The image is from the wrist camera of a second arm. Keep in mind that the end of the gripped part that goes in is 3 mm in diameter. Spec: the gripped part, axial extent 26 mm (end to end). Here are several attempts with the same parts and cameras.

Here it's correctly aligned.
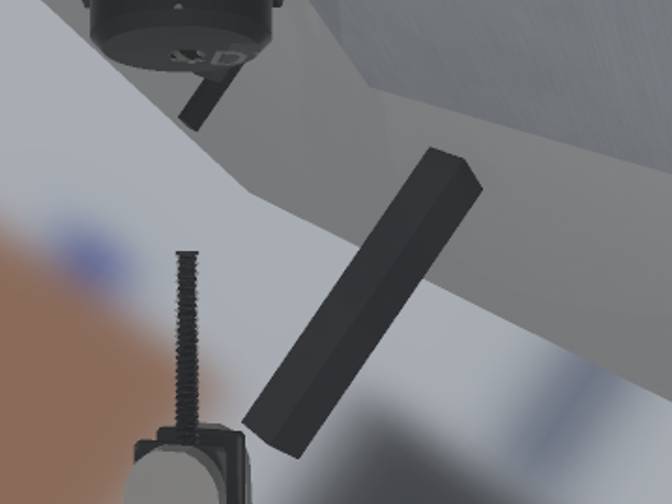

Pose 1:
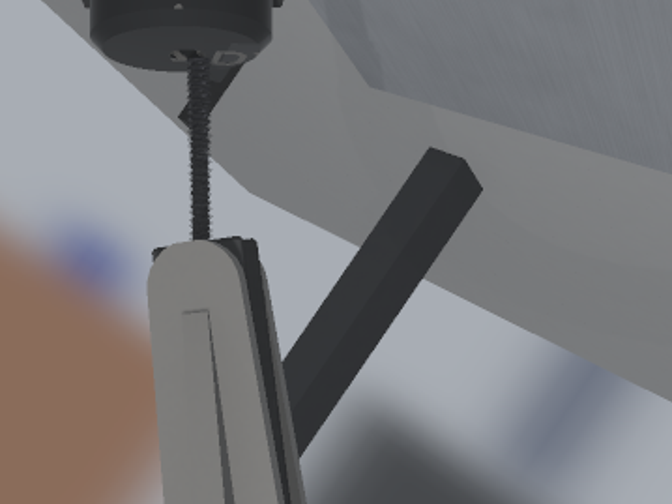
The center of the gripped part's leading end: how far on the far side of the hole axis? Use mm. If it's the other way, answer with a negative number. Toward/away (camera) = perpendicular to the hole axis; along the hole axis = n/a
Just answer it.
0.9

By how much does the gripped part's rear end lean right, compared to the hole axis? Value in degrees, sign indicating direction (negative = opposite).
1

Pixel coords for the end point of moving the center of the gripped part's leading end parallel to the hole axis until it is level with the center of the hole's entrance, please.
(198, 57)

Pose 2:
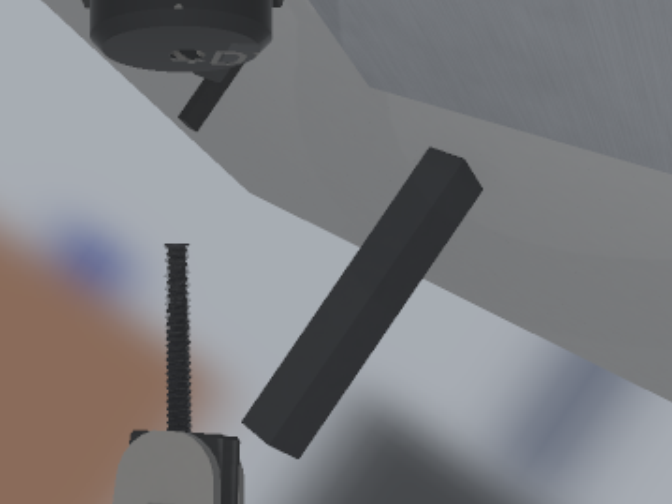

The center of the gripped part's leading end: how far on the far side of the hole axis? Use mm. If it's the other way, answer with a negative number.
-3.0

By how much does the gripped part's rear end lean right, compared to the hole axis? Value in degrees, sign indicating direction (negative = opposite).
1

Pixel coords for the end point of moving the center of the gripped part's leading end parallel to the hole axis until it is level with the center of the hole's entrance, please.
(176, 47)

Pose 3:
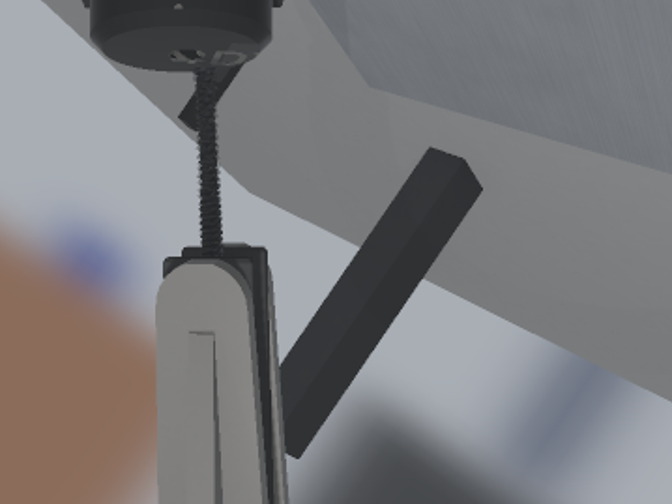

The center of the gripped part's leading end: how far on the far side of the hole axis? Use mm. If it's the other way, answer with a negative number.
-0.4

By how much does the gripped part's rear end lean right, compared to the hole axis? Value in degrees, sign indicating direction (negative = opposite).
3

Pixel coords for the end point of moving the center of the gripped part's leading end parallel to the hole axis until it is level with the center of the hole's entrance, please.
(204, 53)

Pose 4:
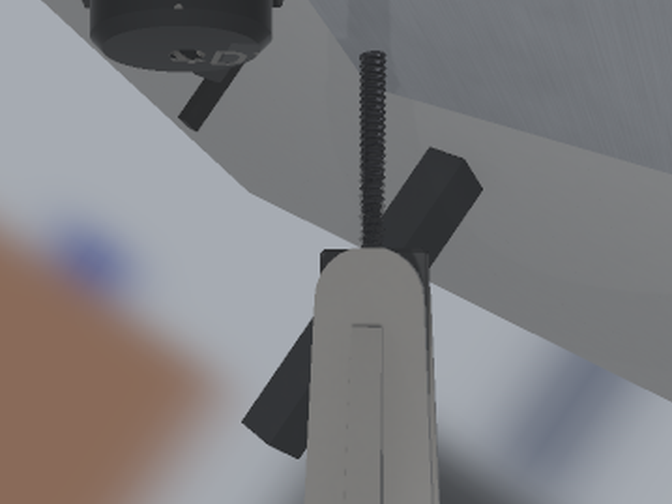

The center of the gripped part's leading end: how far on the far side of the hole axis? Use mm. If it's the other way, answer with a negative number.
-2.1

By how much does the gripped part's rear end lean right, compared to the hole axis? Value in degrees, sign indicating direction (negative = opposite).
0

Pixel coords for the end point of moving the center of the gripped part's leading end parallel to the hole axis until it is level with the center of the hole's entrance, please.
(372, 43)
